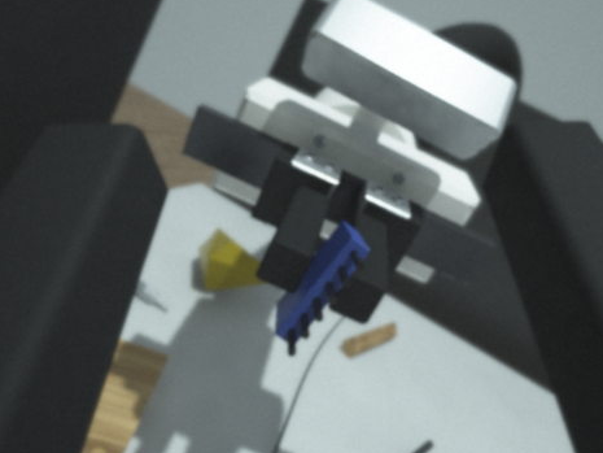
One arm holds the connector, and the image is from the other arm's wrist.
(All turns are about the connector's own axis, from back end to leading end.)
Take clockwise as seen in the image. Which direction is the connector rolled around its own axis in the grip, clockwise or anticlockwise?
Clockwise

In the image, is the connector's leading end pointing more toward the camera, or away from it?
Toward
